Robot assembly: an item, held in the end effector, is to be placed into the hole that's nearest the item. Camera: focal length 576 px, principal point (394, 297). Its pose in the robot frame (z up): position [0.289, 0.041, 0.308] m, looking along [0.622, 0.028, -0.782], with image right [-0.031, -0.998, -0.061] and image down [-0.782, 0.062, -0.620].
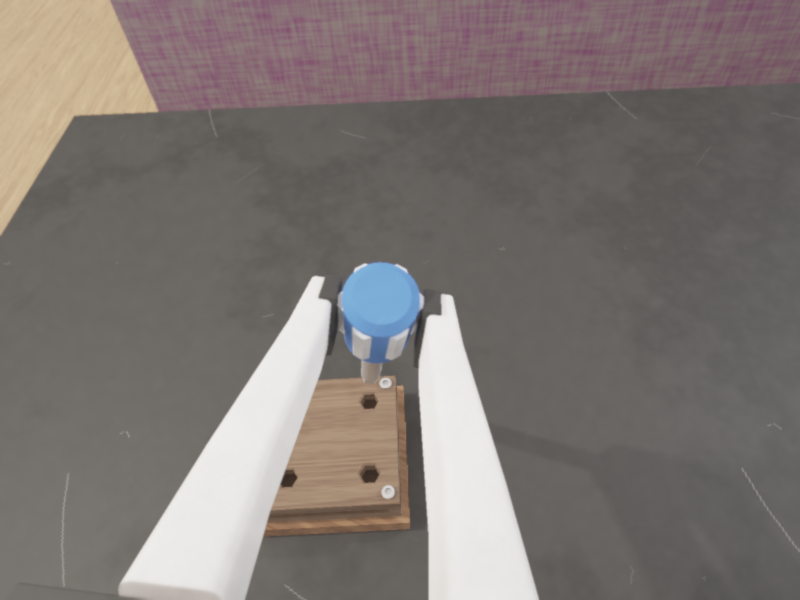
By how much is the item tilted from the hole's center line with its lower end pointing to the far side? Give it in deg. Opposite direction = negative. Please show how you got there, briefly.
Lower end at (370, 376)
50 mm back along its center line: (373, 352)
If it were straight, that would be at (359, 317)
The difference has a component of 32.6 px to the near side
At about 1.9 px/mm, that's 32.6 / 1.9 = 17.2 mm
Its upper end leans asin(17.2 / 50) = 20° that way, so its lower end points to the far side
Answer: 20
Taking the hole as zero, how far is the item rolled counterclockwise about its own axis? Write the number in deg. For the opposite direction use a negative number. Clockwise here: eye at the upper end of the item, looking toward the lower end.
-9
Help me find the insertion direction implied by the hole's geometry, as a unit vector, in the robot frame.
[0.00, 0.00, -1.00]
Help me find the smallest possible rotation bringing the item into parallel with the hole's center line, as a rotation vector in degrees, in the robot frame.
[-7, 19, 0]
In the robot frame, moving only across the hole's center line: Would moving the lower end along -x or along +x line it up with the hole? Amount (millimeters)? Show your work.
Move right ≈ -2.9 mm, along [0.16, -0.99, 0.00]
Move to the far side ≈ 1.8 mm, along [0.99, 0.16, 0.00]
x: -2.9 × 0.16 + 1.8 × 0.99 = 1.3 mm
Answer: +x, 1.3 mm
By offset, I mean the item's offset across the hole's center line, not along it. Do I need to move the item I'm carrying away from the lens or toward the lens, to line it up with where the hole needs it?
I need to move it away from the lens.
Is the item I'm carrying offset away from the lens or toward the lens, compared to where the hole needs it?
It's offset toward the lens.
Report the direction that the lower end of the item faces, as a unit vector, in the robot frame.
[0.33, 0.12, -0.94]
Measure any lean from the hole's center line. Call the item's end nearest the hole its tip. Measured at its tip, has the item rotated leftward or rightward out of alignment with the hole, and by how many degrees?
Leftward, 4°
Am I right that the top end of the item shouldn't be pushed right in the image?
Yes
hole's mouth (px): (369, 400)
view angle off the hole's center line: 29°
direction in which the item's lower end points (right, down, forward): [-0.07, 0.33, 0.94]
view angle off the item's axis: 12°
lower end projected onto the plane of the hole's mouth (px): (375, 402)
